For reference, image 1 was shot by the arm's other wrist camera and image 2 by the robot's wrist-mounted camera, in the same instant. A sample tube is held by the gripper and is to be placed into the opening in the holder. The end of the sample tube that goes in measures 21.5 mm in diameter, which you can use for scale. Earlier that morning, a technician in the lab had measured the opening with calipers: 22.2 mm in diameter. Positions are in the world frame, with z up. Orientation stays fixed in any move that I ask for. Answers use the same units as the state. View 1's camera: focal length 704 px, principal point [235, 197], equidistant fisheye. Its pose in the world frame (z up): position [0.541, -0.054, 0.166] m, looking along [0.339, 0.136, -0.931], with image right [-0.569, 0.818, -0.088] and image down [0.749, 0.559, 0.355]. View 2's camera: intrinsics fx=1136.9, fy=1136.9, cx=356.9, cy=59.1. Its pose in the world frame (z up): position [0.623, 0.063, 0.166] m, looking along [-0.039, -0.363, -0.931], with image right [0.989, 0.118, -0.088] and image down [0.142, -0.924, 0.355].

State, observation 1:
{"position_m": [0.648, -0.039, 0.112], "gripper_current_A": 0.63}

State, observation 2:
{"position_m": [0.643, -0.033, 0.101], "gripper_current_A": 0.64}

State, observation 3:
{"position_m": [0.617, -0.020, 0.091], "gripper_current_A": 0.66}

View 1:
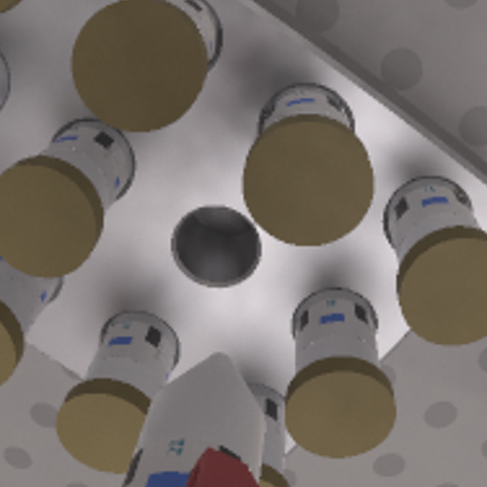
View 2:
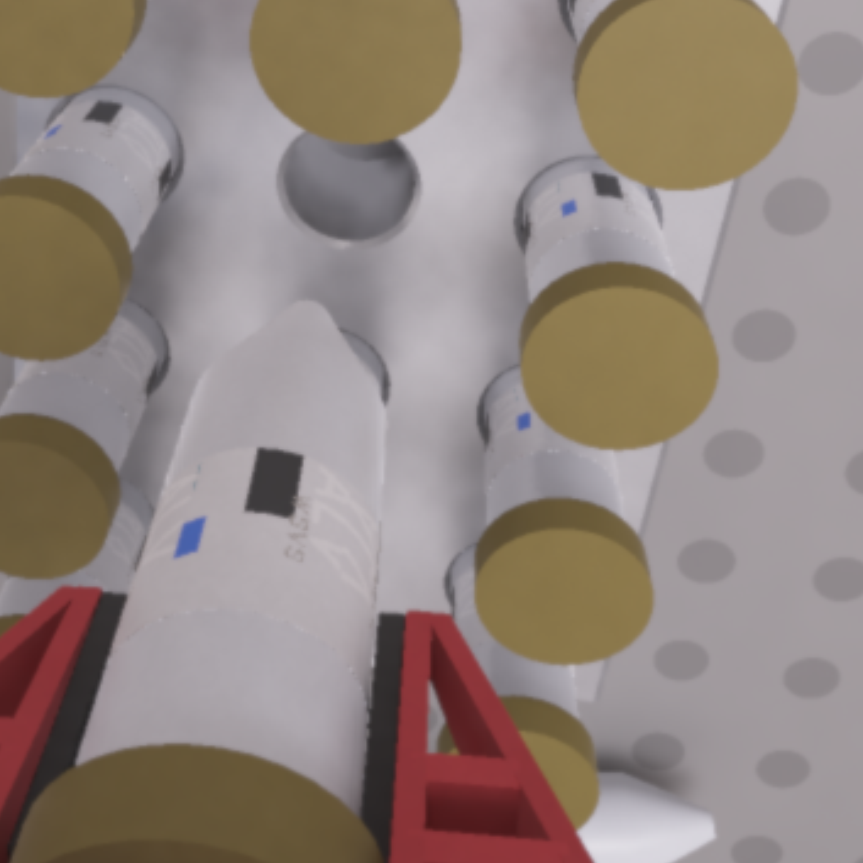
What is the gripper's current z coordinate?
0.091

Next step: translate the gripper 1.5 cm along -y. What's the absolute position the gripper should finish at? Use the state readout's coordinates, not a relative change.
[0.617, -0.035, 0.091]

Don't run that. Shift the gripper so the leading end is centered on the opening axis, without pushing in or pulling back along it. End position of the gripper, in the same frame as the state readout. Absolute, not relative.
[0.618, -0.027, 0.091]

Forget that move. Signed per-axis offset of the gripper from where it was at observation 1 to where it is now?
[-0.031, 0.019, -0.021]
